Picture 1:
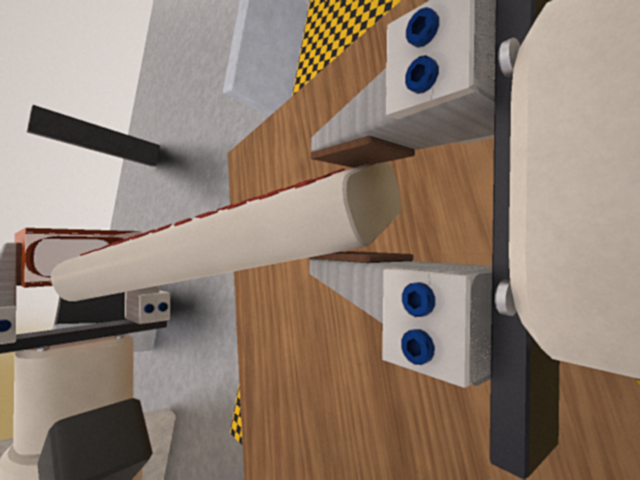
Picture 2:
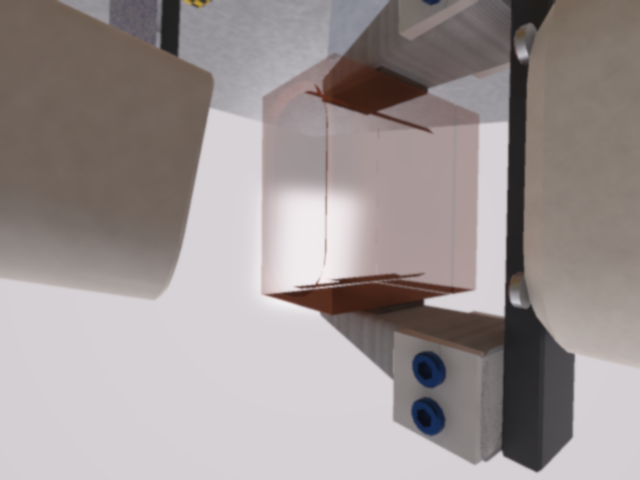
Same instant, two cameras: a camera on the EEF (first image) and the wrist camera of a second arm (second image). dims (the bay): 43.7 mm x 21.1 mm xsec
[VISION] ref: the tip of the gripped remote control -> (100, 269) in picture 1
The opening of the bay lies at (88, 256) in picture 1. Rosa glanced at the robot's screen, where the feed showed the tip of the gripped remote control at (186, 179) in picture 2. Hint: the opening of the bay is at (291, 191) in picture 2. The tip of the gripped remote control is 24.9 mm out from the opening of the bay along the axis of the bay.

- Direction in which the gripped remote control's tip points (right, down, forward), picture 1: [-0.84, 0.18, 0.51]
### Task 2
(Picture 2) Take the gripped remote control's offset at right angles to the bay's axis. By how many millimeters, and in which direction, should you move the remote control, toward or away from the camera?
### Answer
6.1 mm away from the camera
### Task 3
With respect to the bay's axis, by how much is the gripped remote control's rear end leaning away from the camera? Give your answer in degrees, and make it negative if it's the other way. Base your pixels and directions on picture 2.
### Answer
10
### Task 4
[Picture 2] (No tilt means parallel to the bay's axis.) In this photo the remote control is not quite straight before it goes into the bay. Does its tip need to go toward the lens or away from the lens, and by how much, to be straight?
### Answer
Away from the lens, 10°
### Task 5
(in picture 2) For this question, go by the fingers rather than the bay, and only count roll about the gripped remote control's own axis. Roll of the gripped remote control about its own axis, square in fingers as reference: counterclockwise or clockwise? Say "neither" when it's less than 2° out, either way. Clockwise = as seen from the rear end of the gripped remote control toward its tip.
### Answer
Counterclockwise
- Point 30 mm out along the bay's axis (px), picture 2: (145, 176)
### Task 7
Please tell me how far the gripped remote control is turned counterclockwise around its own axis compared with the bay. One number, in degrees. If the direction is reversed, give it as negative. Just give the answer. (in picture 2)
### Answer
21
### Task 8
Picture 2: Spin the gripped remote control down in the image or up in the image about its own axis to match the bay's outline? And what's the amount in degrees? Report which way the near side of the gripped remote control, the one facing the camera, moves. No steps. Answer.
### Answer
Down, 21°
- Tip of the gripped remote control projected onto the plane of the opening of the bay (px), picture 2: (307, 192)
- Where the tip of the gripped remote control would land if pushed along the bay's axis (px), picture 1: (87, 268)
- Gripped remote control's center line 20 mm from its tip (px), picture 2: (40, 134)
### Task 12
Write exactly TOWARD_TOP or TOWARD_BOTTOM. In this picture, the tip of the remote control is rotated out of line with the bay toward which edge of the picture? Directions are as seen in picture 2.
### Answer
TOWARD_BOTTOM
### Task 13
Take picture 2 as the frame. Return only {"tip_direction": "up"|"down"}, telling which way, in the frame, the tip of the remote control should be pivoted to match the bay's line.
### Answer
{"tip_direction": "up"}
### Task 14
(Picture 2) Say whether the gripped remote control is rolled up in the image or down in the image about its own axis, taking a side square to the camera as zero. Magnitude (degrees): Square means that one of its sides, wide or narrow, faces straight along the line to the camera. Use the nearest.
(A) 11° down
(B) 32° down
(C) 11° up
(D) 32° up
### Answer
D
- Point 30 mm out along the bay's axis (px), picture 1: (104, 256)
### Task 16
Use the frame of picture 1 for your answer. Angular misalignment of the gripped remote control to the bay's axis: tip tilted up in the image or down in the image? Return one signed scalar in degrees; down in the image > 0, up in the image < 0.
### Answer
9
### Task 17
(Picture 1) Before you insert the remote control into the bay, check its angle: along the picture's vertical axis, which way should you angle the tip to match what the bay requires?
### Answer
Up
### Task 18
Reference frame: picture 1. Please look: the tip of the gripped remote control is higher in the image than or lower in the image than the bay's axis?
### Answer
Lower
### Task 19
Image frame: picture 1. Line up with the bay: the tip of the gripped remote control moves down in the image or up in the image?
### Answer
Up
